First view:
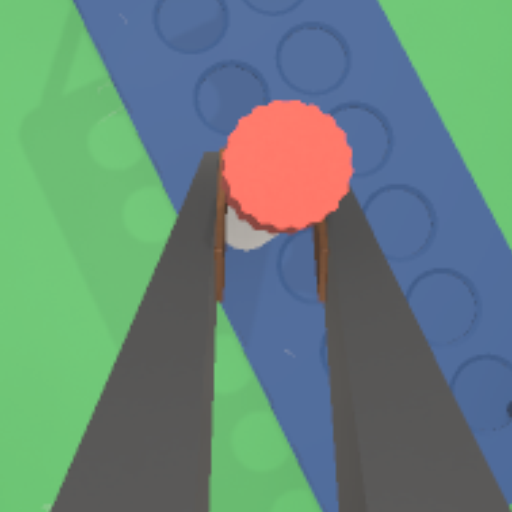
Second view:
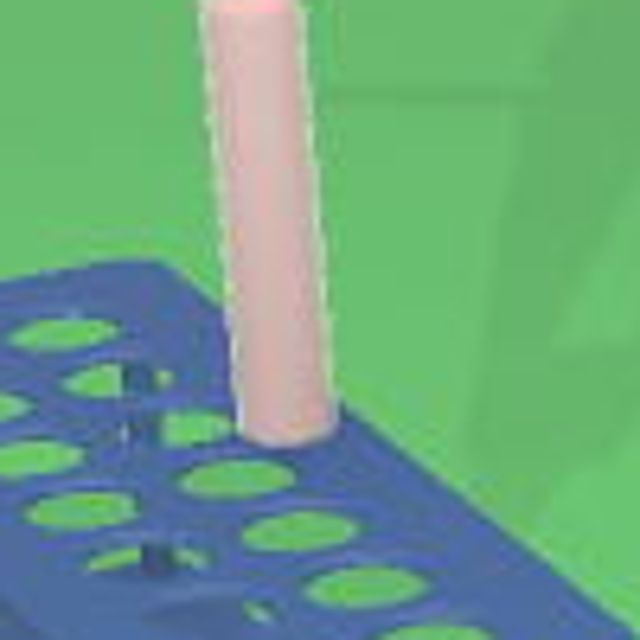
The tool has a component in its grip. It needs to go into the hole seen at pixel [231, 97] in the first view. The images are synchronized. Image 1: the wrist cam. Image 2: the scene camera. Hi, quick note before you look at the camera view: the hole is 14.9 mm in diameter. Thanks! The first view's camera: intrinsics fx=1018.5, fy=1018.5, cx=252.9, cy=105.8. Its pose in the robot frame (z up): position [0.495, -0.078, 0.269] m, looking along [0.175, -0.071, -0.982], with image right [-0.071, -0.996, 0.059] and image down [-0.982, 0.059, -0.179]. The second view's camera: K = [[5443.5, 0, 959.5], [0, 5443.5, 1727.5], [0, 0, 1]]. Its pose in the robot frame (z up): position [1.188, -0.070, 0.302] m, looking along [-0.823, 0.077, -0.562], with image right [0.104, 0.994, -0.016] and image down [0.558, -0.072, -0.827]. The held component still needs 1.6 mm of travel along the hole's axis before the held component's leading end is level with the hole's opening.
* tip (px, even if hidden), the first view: (245, 220)
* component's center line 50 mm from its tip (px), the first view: (261, 200)
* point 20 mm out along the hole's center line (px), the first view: (235, 79)
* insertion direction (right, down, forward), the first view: [-0.06, 0.18, 0.98]
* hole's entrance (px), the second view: (298, 524)
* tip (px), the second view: (288, 432)
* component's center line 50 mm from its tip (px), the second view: (253, 43)
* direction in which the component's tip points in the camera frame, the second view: [0.02, 0.83, 0.56]
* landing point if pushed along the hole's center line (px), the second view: (289, 444)
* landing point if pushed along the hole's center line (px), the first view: (245, 221)
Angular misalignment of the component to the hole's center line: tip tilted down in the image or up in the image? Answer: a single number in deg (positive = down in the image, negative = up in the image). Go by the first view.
0
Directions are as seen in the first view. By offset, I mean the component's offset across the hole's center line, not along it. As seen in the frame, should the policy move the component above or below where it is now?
Above
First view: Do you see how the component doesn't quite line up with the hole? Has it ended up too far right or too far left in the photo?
It's ended up too far right.
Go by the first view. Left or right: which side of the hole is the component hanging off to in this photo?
right
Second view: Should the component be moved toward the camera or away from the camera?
toward the camera
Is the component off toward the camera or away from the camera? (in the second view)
away from the camera
